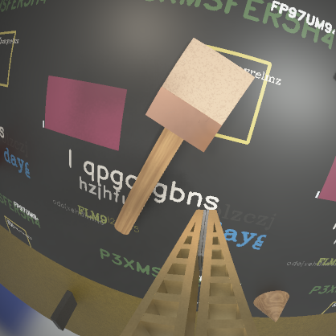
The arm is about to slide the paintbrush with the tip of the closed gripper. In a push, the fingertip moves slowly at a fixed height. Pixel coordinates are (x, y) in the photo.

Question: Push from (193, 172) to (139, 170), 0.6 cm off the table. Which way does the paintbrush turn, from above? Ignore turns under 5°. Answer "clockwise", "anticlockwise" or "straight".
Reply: clockwise
